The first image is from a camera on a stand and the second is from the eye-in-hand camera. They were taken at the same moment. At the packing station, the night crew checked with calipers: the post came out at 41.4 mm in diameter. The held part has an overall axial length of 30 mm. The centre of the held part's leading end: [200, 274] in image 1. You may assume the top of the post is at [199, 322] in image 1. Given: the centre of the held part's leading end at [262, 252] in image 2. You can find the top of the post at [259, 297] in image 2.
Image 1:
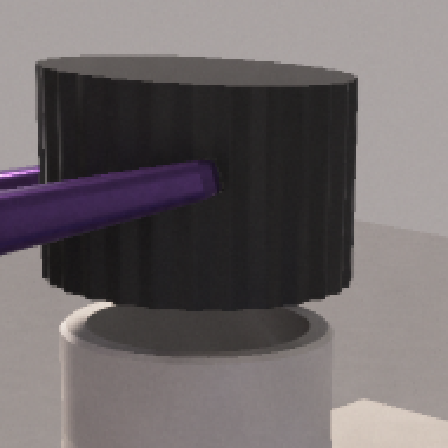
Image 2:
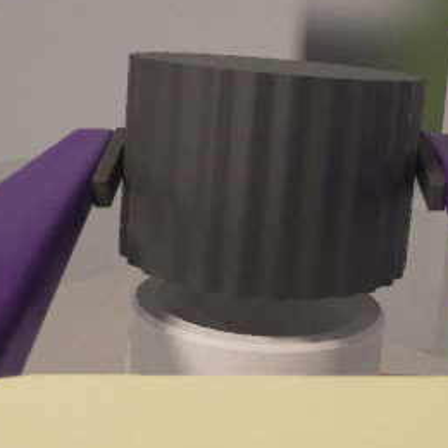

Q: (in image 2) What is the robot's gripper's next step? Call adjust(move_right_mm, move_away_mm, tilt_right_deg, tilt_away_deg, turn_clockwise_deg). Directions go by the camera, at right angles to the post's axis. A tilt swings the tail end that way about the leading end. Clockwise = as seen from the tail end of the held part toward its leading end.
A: adjust(0.0, -0.1, 0, 0, 0)

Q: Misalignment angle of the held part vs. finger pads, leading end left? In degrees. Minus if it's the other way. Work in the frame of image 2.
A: 4
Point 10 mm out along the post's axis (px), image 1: [199, 258]
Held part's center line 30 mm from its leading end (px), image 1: [200, 72]
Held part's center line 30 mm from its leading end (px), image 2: [277, 67]
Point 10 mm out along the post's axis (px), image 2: [263, 238]
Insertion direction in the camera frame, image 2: [-0.08, 0.99, 0.15]
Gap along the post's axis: 7.6 mm
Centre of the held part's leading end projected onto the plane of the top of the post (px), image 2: [259, 297]
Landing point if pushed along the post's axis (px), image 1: [200, 322]
